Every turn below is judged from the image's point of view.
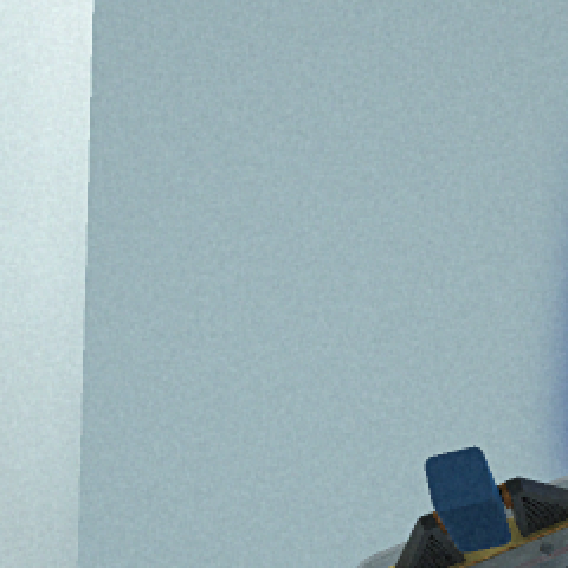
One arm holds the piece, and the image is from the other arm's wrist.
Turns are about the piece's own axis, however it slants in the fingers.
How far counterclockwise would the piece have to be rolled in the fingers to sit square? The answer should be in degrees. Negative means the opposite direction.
10.5
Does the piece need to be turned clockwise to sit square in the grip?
no
